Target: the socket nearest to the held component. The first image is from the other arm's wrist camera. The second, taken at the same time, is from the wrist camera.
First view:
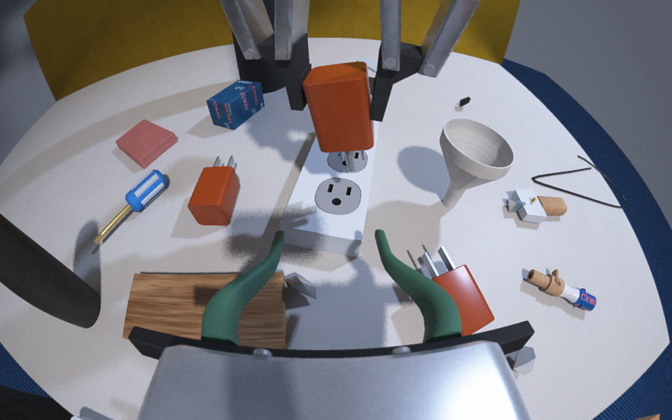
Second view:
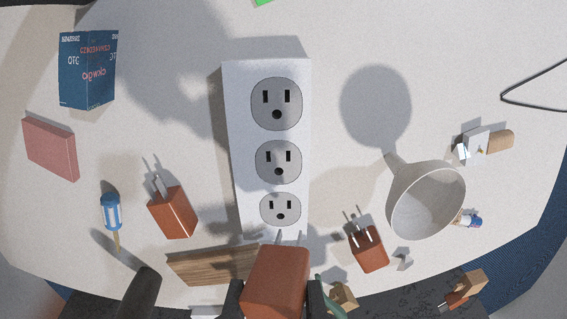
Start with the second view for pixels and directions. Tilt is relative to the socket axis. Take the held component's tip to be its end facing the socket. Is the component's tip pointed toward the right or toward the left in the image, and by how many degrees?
Toward the right, 12°

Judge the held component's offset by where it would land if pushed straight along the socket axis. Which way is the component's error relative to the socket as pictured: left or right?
Right
